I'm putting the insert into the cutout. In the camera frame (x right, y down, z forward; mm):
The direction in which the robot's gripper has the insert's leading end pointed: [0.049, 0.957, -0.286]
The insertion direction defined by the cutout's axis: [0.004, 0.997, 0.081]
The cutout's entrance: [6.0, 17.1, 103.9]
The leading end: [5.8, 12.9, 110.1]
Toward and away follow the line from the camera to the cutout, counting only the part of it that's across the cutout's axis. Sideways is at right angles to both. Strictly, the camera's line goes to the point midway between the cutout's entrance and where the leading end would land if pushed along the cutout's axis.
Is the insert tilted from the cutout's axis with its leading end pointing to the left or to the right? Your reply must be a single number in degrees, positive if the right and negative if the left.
4
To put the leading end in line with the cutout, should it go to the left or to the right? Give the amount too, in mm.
Right, 0.6 mm
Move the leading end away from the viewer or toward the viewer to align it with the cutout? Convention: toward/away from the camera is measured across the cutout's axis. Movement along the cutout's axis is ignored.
Toward
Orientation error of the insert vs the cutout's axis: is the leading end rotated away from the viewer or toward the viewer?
Toward
